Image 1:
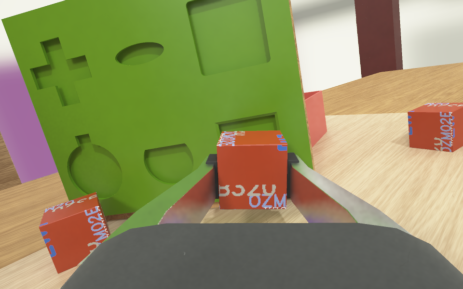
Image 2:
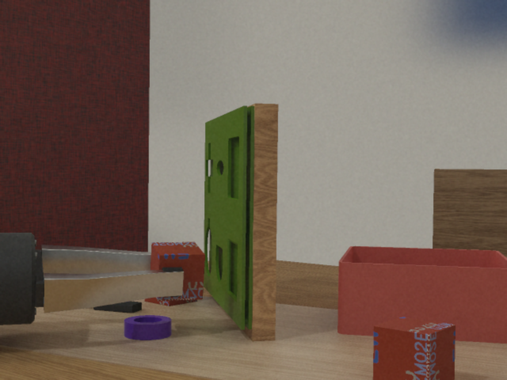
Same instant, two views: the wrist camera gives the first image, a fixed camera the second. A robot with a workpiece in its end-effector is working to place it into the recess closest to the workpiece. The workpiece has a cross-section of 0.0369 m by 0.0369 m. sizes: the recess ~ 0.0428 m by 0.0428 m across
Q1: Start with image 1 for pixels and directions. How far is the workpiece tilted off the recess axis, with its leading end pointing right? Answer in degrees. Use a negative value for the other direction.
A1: -5
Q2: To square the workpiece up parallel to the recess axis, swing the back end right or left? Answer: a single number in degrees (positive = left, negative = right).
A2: 5
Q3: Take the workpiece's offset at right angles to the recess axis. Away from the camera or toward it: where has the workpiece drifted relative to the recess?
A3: Toward it
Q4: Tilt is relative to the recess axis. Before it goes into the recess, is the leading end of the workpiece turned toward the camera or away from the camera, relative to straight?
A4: away
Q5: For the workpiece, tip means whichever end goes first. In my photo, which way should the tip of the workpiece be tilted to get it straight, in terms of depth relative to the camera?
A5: Toward the camera
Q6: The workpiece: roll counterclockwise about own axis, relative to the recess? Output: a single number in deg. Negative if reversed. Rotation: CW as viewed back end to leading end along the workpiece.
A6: -10
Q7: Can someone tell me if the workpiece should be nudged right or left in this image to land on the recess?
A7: It should be nudged left.
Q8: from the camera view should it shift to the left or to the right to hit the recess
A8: to the left
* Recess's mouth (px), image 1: (251, 147)
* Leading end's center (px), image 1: (251, 158)
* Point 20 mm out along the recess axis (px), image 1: (248, 155)
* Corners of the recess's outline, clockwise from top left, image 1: (217, 125), (274, 114), (284, 169), (229, 177)
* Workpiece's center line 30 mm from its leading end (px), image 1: (252, 174)
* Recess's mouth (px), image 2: (232, 269)
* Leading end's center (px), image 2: (198, 269)
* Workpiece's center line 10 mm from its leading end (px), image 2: (186, 270)
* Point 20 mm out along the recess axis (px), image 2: (207, 269)
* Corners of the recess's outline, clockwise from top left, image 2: (227, 240), (237, 246), (236, 299), (227, 291)
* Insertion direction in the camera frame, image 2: [0.98, 0.01, 0.20]
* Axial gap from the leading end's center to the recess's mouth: 27.8 mm
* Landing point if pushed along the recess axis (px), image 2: (232, 269)
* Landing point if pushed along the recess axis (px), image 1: (254, 146)
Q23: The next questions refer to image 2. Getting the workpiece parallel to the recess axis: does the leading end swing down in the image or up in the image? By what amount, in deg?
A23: 0°
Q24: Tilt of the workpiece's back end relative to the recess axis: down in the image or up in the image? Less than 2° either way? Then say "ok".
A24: ok
